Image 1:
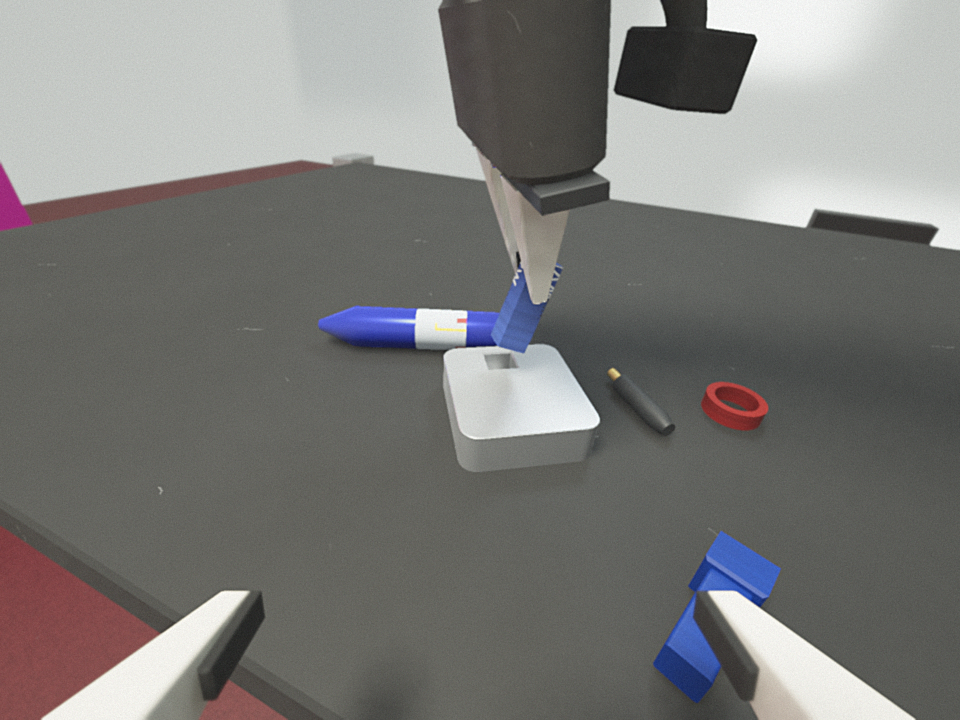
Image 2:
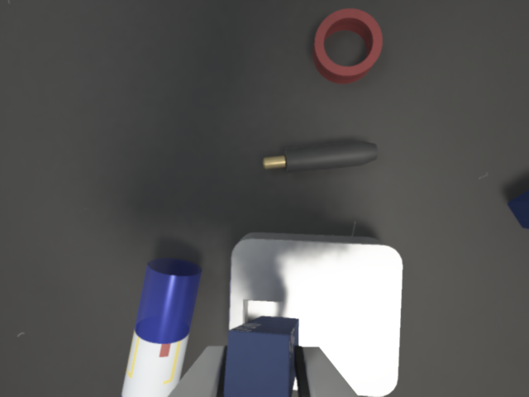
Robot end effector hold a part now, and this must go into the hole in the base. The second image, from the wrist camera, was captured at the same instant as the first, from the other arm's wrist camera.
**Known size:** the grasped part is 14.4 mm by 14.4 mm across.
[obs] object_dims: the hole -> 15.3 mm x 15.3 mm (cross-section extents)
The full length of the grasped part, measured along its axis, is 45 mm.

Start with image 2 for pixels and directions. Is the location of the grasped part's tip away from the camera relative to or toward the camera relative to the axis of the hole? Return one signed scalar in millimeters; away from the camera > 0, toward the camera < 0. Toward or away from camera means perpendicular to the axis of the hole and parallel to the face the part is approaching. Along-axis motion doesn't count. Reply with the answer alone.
-1

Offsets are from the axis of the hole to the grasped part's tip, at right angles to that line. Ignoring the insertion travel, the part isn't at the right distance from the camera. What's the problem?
It's too close to the camera.

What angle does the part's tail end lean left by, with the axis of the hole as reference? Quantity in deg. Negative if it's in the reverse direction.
8

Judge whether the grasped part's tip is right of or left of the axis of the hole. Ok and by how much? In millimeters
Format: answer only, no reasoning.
right, 8 mm

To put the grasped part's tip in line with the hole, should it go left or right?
left

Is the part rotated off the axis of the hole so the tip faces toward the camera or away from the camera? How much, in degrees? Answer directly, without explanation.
away, 19 deg
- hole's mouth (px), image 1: (500, 360)
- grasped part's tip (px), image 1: (507, 344)
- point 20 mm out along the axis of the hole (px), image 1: (503, 327)
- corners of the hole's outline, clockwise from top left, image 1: (483, 353), (510, 351), (517, 367), (489, 369)
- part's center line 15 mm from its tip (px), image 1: (518, 317)
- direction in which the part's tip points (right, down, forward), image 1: [-0.36, 0.86, 0.36]
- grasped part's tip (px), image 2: (279, 337)
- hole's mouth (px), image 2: (262, 319)
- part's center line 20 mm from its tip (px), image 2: (272, 347)
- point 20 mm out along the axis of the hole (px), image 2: (257, 345)
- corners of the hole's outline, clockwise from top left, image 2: (244, 301), (280, 303), (279, 338), (243, 336)
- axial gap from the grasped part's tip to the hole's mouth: 14 mm
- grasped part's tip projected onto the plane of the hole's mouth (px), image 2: (280, 319)
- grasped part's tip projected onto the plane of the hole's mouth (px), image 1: (504, 368)

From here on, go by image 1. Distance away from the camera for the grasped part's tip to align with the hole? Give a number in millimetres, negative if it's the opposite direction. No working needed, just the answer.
7
